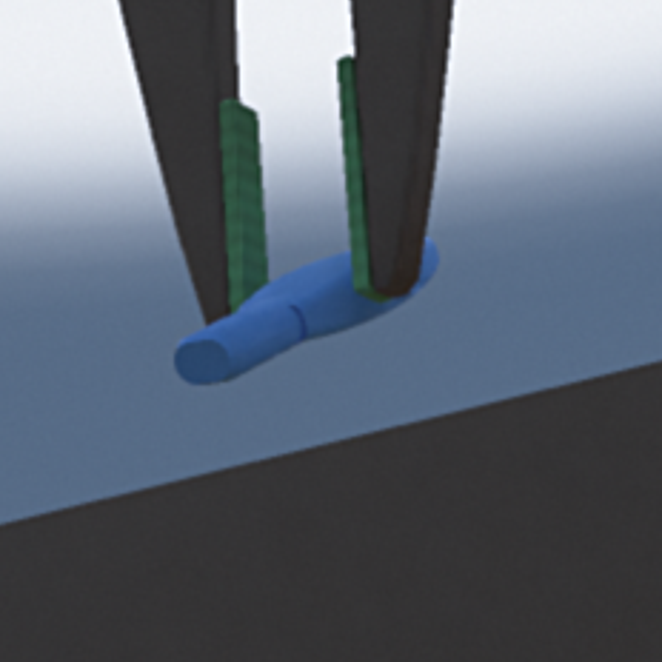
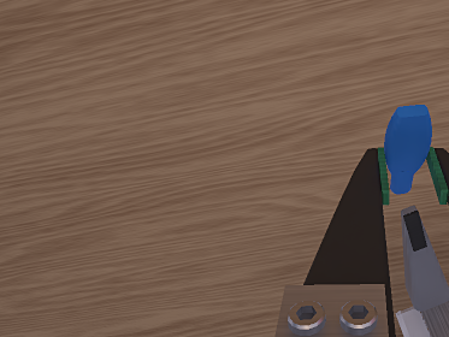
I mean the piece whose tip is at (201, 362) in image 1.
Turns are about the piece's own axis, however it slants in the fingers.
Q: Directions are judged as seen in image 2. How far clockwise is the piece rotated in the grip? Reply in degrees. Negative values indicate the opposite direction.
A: -6.8
